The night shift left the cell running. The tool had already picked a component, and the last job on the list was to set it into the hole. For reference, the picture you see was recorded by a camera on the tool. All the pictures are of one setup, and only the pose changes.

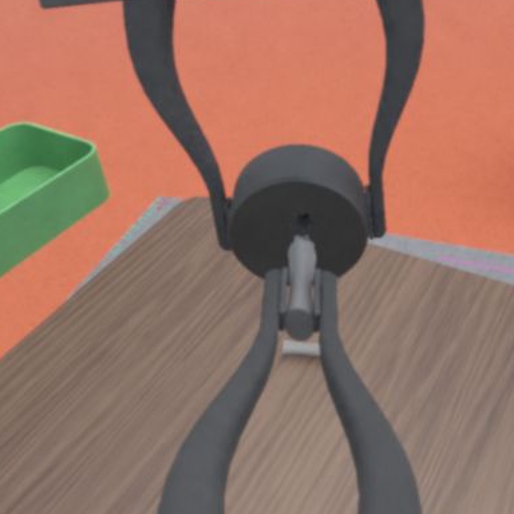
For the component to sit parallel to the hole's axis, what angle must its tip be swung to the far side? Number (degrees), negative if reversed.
0.1
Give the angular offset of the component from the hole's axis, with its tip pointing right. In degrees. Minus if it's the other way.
0.0
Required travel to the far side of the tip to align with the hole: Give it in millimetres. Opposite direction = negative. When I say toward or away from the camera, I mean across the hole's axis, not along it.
0.2
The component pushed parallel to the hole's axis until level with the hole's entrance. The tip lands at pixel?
[303, 220]

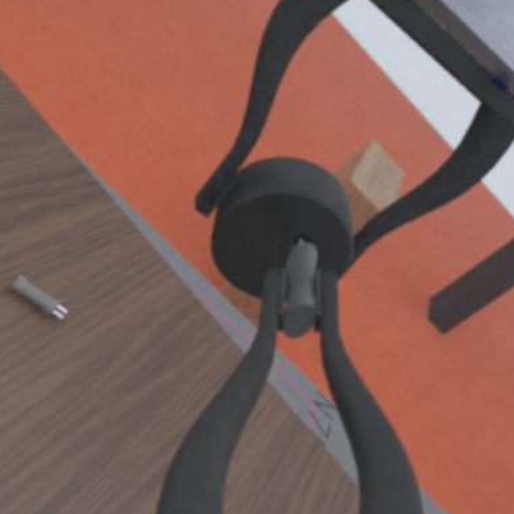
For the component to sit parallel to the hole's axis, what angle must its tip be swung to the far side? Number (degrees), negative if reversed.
-3.5
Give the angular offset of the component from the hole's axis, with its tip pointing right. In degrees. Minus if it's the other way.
1.7
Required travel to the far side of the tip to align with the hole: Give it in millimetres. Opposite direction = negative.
2.9
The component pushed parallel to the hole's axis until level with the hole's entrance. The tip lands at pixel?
[302, 234]

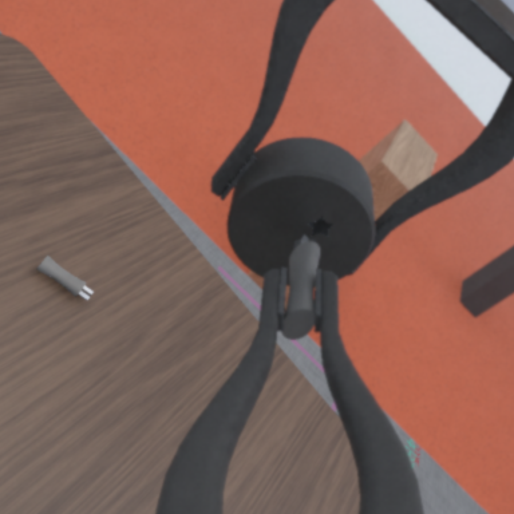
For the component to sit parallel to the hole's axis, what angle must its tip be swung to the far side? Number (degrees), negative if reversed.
-0.5
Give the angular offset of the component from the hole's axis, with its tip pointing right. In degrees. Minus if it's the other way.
1.3
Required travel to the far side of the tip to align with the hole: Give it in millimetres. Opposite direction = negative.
-3.0
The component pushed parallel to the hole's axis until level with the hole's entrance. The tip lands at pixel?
[306, 236]

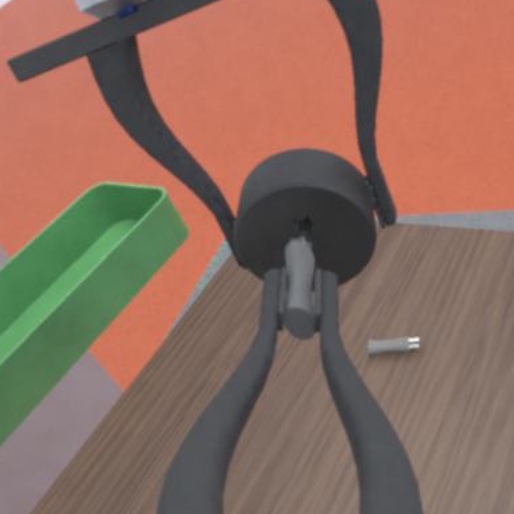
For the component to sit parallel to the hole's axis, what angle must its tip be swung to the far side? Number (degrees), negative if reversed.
-2.0
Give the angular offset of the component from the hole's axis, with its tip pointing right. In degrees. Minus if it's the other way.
-1.6
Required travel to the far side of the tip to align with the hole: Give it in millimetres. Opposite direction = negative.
-0.7
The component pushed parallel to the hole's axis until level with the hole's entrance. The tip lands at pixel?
[300, 227]
